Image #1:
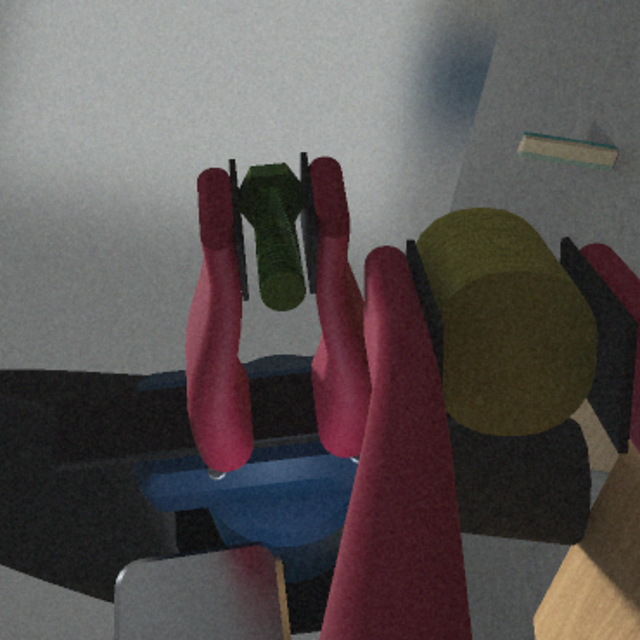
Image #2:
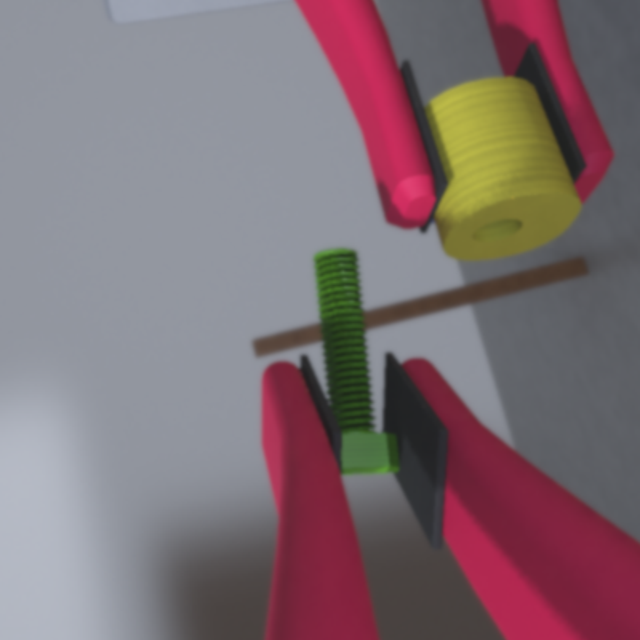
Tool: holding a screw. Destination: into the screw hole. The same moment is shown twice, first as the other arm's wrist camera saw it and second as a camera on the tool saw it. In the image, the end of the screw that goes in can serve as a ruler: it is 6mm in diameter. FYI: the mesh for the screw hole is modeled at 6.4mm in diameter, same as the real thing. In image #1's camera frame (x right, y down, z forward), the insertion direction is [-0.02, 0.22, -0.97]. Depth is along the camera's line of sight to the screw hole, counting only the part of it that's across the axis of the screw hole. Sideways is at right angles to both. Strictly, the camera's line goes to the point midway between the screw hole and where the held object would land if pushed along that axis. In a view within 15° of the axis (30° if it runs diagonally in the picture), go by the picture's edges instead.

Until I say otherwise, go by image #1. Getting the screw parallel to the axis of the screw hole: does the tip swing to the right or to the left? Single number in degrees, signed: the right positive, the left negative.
-3
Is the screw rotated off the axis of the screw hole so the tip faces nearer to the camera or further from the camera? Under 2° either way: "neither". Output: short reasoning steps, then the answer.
Tip at (283, 293)
20 mm back along its center line: (273, 213)
If it were straight, that would be at (285, 233)
The difference has a component of 21.9 px nearer to the camera
At about 6.39 px/mm, that's 21.9 / 6.39 = 3.4 mm
Its back end leans asin(3.4 / 20) = 10° that way, so its tip points further from the camera
So: Further
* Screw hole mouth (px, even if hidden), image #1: (463, 280)
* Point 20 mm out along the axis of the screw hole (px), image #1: (437, 221)
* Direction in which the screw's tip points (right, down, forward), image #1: [0.07, 0.37, -0.93]
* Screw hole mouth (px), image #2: (497, 230)
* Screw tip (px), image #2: (335, 254)
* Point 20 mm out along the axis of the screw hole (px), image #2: (546, 374)
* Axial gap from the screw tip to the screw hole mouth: 1.3 mm
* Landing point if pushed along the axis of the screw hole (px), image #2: (333, 245)
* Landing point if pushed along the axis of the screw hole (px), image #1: (283, 298)
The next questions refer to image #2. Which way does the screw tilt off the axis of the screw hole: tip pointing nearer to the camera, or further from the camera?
Nearer
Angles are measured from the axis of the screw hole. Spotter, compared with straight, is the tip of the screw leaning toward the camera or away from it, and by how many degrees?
Toward the camera, 7°
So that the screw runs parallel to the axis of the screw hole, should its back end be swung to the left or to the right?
Right
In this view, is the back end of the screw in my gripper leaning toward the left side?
Yes
